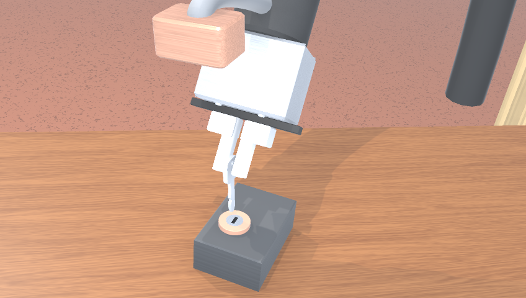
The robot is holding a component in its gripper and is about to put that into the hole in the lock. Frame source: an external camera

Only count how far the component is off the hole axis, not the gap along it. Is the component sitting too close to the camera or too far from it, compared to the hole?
Too far
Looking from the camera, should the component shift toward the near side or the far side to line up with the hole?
Near side
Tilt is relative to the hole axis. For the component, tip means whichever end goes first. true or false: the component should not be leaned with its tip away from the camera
false
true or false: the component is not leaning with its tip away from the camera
true
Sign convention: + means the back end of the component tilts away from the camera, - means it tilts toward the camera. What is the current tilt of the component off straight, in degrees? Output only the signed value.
+7
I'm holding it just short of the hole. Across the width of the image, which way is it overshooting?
To the left.
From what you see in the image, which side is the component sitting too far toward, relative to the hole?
The left
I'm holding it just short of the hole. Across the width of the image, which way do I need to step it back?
To the right.
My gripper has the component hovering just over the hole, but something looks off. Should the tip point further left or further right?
Further left.
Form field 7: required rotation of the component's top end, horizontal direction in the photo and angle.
Right, 5°
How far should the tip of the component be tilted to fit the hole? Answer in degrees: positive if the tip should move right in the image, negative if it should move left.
-5°
